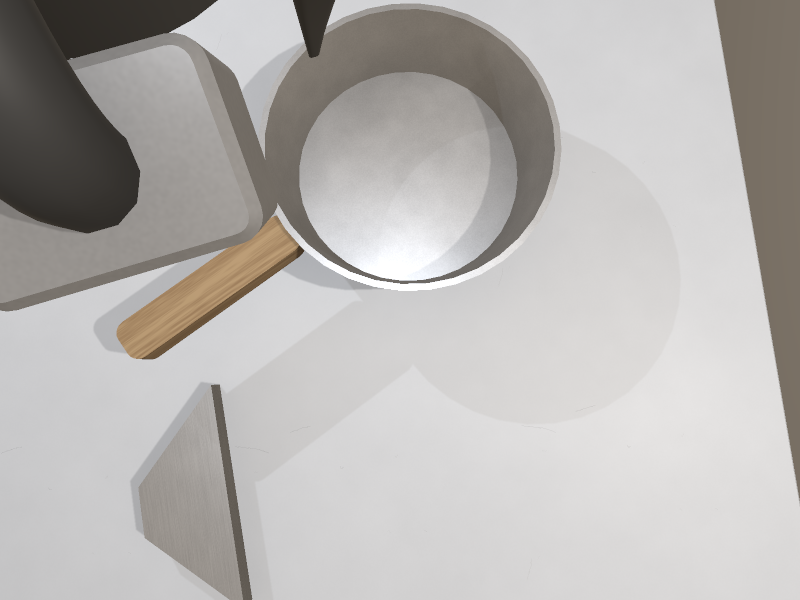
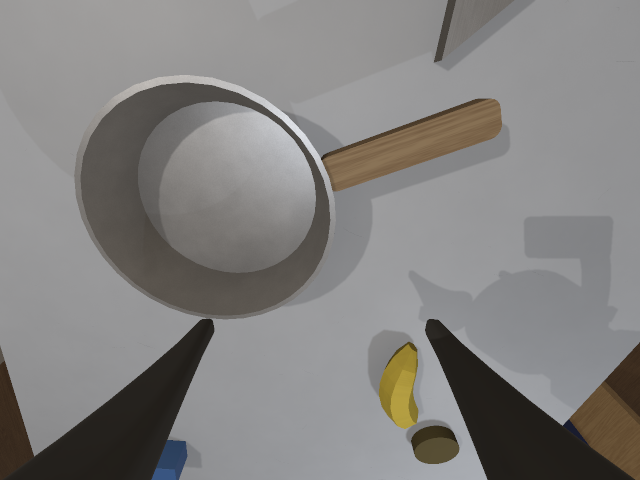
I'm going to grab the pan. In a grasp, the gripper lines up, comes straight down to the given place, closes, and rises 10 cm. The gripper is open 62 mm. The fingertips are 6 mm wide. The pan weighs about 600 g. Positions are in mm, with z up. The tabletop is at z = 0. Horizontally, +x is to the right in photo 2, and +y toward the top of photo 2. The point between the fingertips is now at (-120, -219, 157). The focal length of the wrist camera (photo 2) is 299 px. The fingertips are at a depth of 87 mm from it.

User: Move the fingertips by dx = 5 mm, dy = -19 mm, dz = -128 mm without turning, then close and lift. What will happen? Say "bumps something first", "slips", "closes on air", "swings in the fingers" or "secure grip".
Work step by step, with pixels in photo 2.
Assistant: Open fingertips: (283, 221) and (371, 221)
Their height above the table: 29 mm
Way in: clear.
The fingers overlap it by 19 mm from their tips.
Width at the pads: 7 mm
Once gripped, the pads press on it about 15° from head-on.
Weight: about 600 g
Center of mass: (231, 200), 71 mm horizontally from the middle of where it's gripped
That's more twist than the pads can resist.
Answer: swings in the fingers
